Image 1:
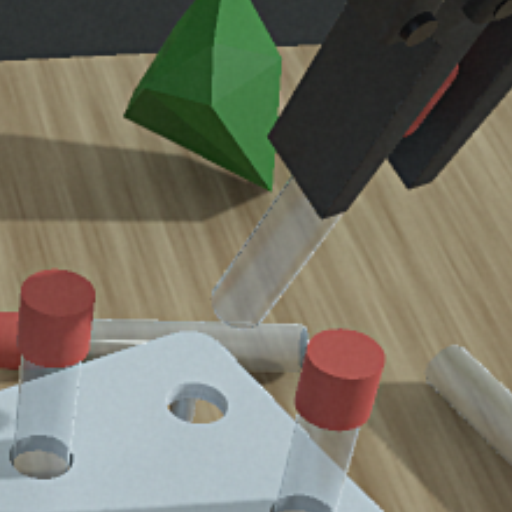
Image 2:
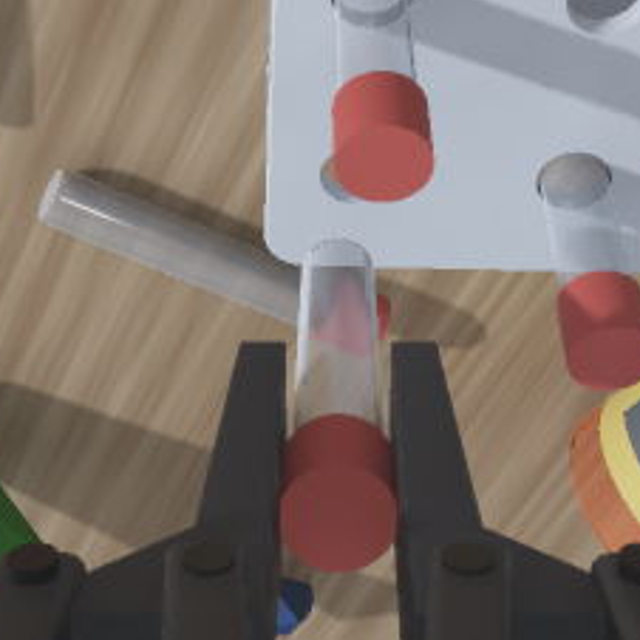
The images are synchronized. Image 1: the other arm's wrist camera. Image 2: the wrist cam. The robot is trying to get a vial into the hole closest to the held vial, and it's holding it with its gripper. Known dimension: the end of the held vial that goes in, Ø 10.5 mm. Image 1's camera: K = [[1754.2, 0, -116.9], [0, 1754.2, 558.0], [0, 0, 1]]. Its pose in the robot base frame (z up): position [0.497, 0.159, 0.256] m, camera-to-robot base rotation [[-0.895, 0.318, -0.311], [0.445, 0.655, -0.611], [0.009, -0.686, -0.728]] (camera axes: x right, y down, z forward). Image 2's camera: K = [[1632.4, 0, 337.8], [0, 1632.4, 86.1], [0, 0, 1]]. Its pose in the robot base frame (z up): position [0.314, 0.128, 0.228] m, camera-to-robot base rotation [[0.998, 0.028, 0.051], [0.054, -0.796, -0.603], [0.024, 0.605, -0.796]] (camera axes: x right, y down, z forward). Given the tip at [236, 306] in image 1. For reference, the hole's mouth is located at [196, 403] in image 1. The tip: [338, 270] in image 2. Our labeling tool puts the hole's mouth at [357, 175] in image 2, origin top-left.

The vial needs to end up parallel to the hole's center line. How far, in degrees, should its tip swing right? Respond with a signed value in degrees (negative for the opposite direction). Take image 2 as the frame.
-0.5
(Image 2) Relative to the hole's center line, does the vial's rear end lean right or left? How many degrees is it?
left, 0.5 degrees
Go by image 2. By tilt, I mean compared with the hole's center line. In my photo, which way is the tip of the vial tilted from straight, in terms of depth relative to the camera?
Away from the camera
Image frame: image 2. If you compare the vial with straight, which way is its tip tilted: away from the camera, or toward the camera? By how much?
Away from the camera, 21.7 degrees
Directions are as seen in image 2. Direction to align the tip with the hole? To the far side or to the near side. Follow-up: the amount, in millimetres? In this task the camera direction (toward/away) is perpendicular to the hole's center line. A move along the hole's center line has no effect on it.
far side, 2 mm
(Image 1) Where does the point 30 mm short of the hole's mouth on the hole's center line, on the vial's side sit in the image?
[220, 276]
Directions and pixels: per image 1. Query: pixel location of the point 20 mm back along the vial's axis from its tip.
[282, 243]
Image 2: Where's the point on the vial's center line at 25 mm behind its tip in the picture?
[338, 343]
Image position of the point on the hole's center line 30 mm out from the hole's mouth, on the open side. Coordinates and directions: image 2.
[364, 313]
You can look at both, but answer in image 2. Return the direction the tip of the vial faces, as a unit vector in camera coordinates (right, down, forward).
[0.00, -0.27, 0.96]
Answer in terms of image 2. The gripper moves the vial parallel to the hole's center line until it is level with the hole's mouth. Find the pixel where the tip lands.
[334, 167]
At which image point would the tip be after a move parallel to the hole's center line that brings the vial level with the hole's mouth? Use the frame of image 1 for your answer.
[217, 402]
